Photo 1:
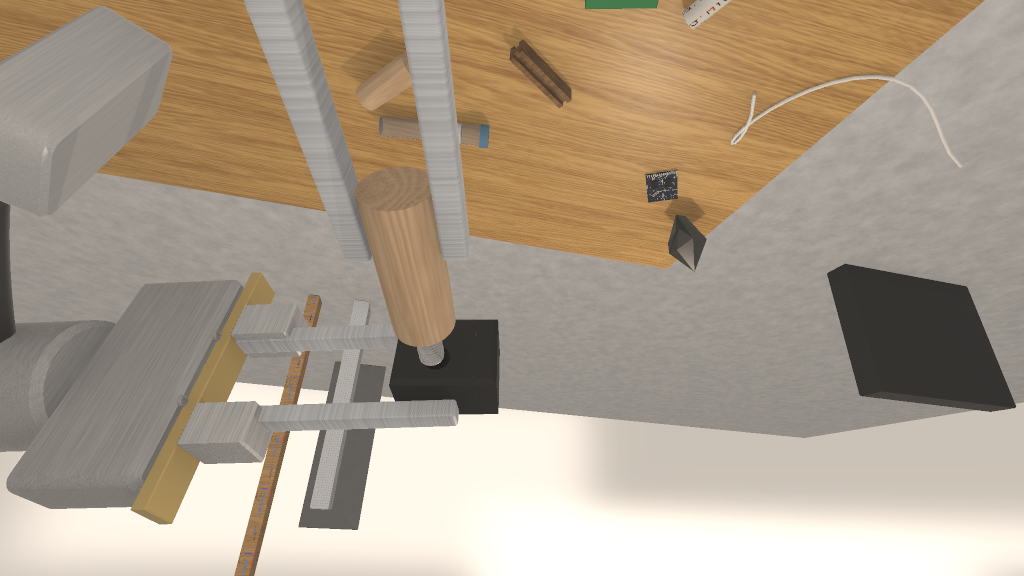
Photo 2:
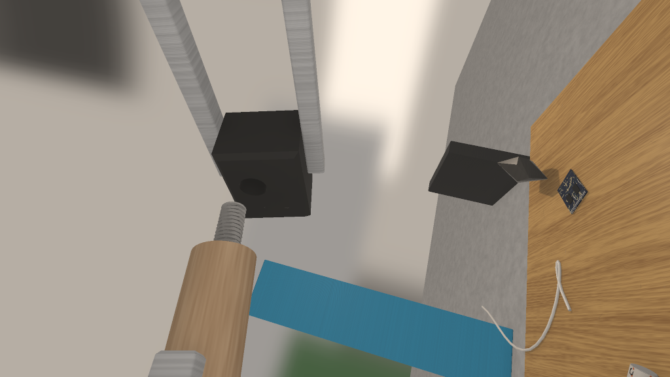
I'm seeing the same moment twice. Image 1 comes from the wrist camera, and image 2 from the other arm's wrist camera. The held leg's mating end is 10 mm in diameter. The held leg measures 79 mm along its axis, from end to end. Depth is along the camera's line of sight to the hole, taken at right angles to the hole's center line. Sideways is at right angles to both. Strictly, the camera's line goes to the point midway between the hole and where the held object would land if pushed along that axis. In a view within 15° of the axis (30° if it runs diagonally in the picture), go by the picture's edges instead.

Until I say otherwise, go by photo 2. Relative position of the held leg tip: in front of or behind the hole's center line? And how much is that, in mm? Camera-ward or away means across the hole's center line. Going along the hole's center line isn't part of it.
behind, 3 mm

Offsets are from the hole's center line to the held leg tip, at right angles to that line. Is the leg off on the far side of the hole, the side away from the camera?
Yes

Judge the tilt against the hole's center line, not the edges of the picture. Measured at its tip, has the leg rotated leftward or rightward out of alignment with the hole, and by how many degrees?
Leftward, 2°

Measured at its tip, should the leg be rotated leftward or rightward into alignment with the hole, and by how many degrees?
Rightward, 2°
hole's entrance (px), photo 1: [436, 357]
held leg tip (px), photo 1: [432, 356]
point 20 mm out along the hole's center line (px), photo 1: [429, 329]
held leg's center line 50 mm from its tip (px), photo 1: [411, 264]
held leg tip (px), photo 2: [234, 208]
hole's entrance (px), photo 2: [253, 187]
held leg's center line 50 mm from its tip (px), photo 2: [207, 344]
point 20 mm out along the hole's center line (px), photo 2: [244, 227]
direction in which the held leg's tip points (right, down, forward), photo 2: [-0.05, -0.77, 0.64]
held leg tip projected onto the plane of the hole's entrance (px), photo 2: [239, 188]
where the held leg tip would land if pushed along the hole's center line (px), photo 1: [435, 370]
